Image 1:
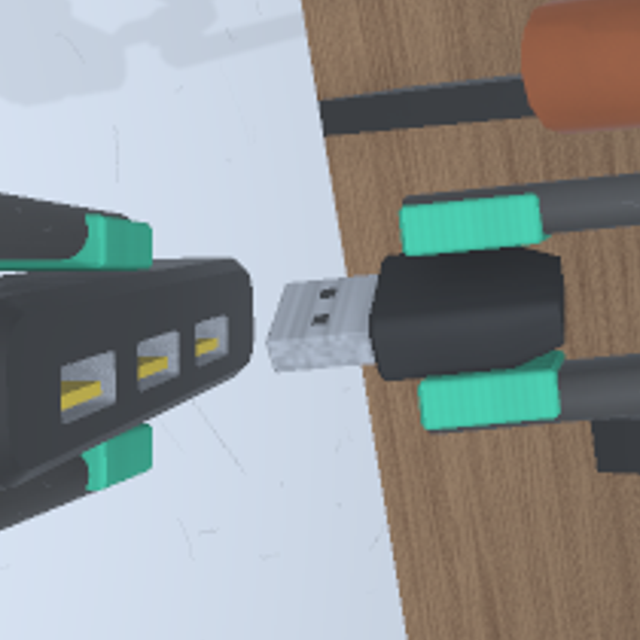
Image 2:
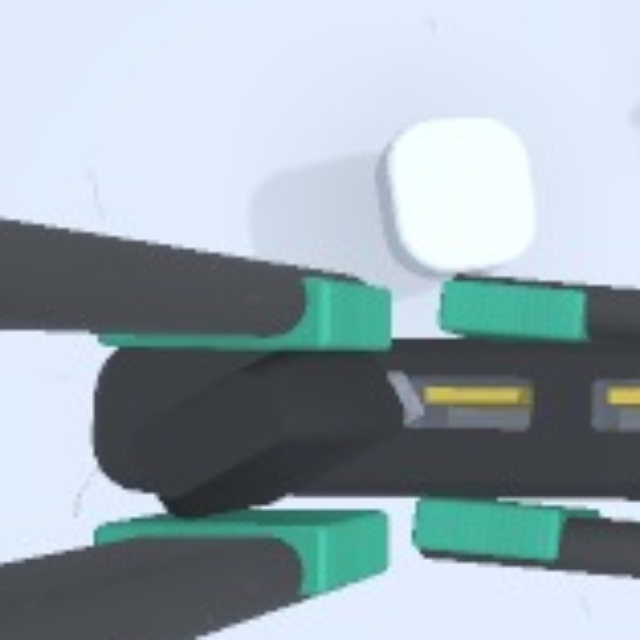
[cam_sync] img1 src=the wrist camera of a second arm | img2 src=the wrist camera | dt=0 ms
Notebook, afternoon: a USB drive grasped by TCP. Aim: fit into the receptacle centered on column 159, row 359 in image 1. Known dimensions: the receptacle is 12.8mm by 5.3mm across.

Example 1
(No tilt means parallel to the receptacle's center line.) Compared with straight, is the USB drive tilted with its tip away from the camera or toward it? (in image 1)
It's tilted with its tip away from the camera.

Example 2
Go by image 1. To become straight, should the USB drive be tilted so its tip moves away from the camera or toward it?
It should be tilted so its tip moves toward the camera.

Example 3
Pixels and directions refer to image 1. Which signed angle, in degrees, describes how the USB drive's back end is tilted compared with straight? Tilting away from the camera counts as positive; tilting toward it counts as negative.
-3°

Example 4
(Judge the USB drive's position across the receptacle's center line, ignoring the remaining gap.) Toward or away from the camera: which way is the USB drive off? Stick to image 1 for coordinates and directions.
Away from the camera

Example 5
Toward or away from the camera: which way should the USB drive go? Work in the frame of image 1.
Toward the camera

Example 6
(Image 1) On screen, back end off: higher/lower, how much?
Higher, 5°

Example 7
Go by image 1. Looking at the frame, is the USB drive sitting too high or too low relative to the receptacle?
Too high

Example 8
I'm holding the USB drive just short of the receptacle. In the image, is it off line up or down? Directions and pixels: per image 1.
up
